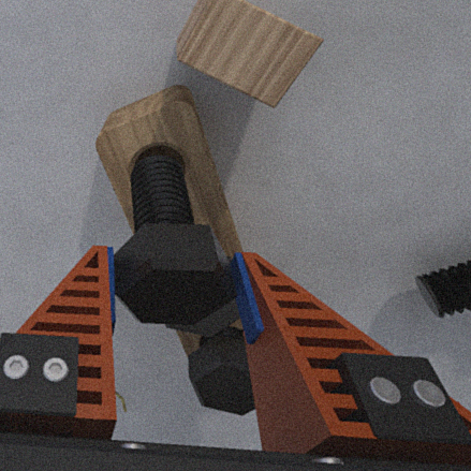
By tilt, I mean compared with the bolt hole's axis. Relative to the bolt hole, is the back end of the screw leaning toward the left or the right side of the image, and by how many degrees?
Toward the right side, 8 degrees
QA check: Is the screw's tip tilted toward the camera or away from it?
The tip is tilted 17° toward the camera.
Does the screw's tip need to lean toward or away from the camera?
It needs to lean away from the camera.
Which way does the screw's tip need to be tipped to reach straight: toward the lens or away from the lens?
Away from the lens, by 17°.
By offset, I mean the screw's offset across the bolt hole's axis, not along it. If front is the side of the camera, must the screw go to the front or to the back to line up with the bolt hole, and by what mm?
To the back, 2 mm.
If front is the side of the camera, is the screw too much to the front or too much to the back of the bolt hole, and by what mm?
Too much to the front, 2 mm.
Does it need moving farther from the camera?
Yes.
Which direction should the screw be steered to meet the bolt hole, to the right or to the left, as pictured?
It should be steered to the right.
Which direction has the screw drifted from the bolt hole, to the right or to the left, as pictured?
It has drifted to the left.
